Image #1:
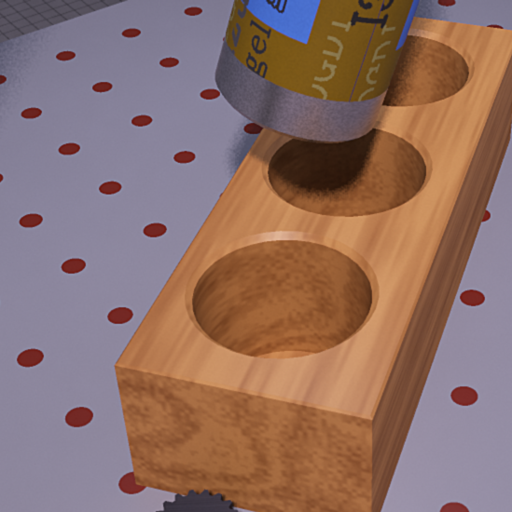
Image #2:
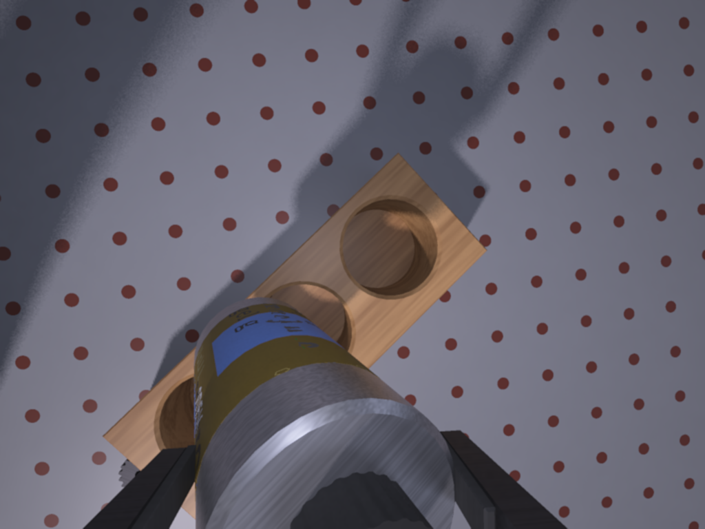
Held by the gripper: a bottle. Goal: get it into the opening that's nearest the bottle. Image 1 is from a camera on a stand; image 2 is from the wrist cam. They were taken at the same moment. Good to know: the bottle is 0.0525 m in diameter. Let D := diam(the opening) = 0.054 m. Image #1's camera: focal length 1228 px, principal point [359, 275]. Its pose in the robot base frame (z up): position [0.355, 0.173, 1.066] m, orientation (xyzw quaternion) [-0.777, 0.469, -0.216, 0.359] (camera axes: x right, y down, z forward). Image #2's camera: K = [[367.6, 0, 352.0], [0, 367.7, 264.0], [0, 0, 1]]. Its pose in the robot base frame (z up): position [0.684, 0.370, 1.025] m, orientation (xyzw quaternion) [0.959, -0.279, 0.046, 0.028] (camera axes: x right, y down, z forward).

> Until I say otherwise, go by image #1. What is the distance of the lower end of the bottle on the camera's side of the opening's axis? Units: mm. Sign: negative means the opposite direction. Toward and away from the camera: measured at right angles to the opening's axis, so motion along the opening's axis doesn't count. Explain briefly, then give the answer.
Image #1: leading end at [294, 100], opening at [347, 164]
Image #2: leading end at [257, 353], opening at [302, 334]
Let g be the gap along the axis, d the offset away from image #1's camera, and s the offset to the right in image #1
s ≈ -16.5 mm
In image #1 it looks 20.3 mm out along the axis: 0.82 g + 0.58 d + 0.01 s = 20.3
In image #2 it looks 10.9 mm out along the axis: 0.21 g - 0.92 d + 0.33 s = 10.9
Solving: g = 32.3 mm, d = -10.4 mm
Answer: 10.4
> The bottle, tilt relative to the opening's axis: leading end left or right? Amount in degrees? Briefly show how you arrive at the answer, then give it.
Leading end at [294, 100]
30 mm back along its center line: [321, 15]
If it were straight, that would be at [291, 15]
The difference has a component of 30.2 px right
At about 3.33 px/mm, that's 30.2 / 3.33 = 9.1 mm
Its back end leans asin(9.1 / 30) = 18° that way, so its leading end points left
Answer: Left, 18°
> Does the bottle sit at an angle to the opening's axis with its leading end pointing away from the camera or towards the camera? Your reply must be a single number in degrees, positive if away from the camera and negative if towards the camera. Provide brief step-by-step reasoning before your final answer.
If it were straight, the bottle would be seen about 58° from end-on
It's seen about 63° from end-on
Its back end leans 63 - 58 = 5° away from the camera, so its leading end points towards the camera
Answer: -5
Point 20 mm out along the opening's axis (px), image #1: [346, 114]
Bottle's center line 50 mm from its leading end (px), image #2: [282, 403]
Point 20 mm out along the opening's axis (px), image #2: [301, 343]
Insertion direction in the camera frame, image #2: [-0.10, -0.03, 0.99]
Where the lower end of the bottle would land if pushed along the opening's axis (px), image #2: [266, 337]
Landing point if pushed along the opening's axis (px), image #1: [298, 183]
